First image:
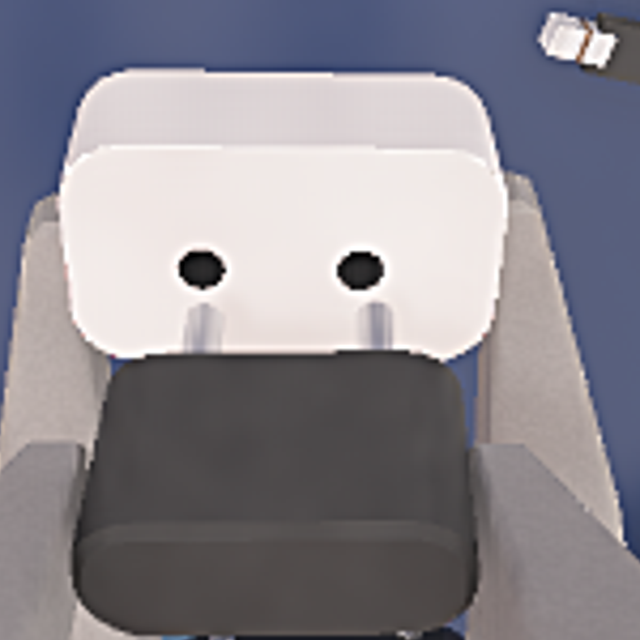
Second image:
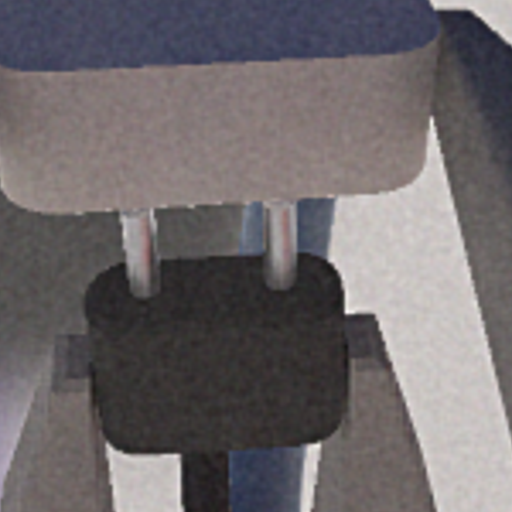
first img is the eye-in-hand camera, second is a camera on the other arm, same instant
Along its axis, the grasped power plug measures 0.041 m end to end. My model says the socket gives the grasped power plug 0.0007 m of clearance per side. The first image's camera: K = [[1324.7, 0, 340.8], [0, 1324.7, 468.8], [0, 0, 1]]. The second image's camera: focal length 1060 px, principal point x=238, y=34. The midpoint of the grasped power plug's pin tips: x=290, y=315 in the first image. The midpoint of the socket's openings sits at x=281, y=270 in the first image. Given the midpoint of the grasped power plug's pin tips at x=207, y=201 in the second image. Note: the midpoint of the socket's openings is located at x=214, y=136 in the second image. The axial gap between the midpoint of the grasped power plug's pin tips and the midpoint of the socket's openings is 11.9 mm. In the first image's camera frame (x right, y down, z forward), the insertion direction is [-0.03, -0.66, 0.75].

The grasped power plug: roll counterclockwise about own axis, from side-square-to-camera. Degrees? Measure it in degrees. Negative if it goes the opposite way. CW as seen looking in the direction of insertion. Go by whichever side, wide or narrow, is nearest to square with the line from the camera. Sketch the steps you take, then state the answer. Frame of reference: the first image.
Across its leading end, its midline runs from x=187, y=316 to x=393, y=314
Square to the camera, that would run from x=186, y=308 to x=393, y=322
So it's rolled about 5° counterclockwise
Final answer: 5
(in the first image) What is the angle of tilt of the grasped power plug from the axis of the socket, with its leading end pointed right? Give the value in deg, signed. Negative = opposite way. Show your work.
Leading end at x=290, y=315
30 mm back along its center line: x=279, y=502
If it were straight, that would be at x=291, y=495
The difference has a component of 12.6 px left
At about 10.51 px/mm, that's 12.6 / 10.51 = 1.2 mm
Its back end leans asin(1.2 / 30) = 2° that way, so its leading end points right
Final answer: 2
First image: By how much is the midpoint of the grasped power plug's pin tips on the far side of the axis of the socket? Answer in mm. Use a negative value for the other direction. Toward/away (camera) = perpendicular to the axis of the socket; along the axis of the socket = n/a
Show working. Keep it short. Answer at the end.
The first image: leading end at x=290, y=315, socket at x=281, y=270
The second image: leading end at x=207, y=201, socket at x=214, y=136
Let g be the gap along the axis, d the offset away from the first image's camera, and s the offset to the right in the first image
s ≈ 1.0 mm
In the first image it looks 5.0 mm out along the axis: 0.54 g + 0.84 d = 5.0
In the second image it looks 8.7 mm out along the axis: 0.81 g + 0.59 d + 0.03 s = 8.7
Solving: g = 12.0 mm, d = -1.7 mm
Final answer: -1.7
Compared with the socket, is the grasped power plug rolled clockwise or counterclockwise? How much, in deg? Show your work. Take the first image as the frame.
Across its leading end, its midline runs from x=187, y=316 to x=393, y=314
Matched to the socket, that would run from x=186, y=312 to x=393, y=318
So it's rolled about 3° counterclockwise
Final answer: Counterclockwise, 3°
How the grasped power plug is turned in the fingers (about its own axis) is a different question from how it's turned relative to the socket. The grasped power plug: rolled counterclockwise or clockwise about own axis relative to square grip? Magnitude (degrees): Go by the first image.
Counterclockwise, 3°
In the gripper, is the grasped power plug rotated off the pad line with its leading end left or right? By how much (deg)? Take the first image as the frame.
Right, 2°
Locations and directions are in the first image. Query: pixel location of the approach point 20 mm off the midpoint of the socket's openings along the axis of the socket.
x=281, y=371
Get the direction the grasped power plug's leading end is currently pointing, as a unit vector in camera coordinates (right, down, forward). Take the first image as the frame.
[0.01, -0.68, 0.73]
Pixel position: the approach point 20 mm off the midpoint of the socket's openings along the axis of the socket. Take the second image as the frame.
x=216, y=255
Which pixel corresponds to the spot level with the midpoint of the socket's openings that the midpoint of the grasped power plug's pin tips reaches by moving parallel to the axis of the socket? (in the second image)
x=205, y=129
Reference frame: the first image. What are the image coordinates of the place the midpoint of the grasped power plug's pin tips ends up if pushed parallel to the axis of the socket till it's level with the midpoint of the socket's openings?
x=289, y=258
